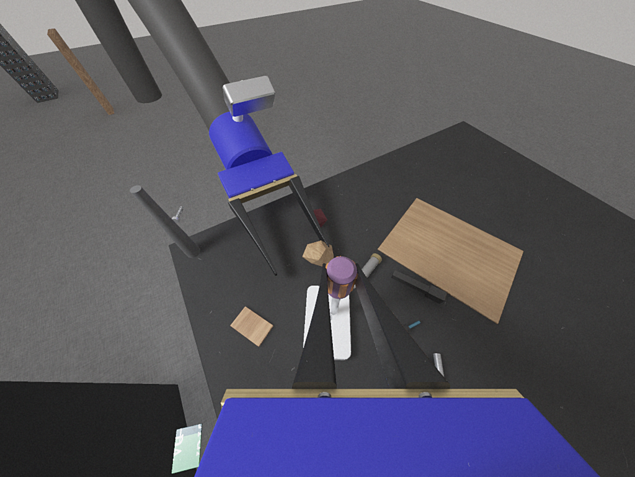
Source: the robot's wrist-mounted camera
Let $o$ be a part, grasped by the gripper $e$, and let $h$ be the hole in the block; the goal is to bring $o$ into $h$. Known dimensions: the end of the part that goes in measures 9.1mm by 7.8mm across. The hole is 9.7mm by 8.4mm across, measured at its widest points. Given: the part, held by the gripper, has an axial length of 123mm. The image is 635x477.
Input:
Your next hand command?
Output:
Roll the part 2° clockwise, as seen from its top. Move the part 4.0 mm to the left and 7.1 mm toward the viewer. Then guide it straight in.
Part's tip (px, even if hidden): [333, 311]
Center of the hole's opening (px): [329, 317]
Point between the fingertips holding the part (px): [339, 272]
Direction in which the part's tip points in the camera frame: [0.00, 0.55, 0.84]
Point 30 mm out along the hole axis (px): [330, 310]
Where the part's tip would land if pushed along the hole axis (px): [333, 312]
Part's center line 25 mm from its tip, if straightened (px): [334, 305]
